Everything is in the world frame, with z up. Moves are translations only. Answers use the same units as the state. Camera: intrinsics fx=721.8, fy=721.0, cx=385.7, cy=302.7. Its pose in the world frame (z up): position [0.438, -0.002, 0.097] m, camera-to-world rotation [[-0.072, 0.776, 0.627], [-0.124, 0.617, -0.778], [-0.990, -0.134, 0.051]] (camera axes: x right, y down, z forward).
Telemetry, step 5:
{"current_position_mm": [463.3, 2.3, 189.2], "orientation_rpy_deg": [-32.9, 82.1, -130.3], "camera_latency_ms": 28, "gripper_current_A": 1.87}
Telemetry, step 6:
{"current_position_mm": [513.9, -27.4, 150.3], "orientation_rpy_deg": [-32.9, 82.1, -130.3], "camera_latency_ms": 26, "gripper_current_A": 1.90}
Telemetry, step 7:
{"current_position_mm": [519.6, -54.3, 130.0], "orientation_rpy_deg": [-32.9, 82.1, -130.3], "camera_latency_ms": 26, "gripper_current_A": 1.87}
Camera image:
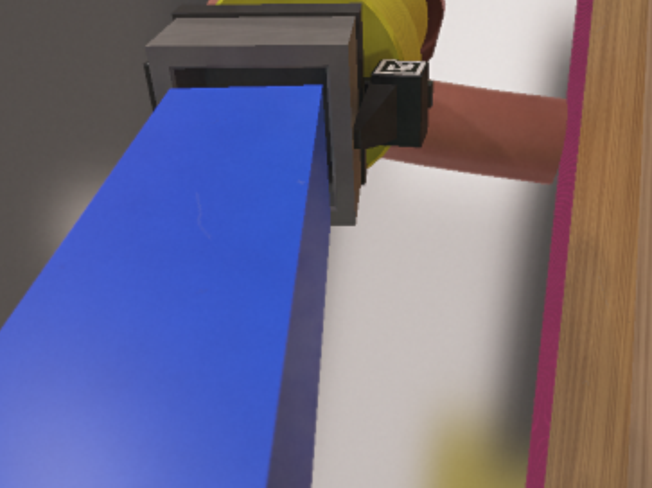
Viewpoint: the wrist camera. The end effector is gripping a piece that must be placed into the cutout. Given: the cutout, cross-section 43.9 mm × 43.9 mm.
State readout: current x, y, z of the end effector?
[519.6, -54.3, 130.0]
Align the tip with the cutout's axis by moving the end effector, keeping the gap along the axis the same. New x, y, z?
[523.8, -53.7, 133.0]
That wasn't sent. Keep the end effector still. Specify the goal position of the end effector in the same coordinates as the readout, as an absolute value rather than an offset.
[519.6, -54.3, 130.0]
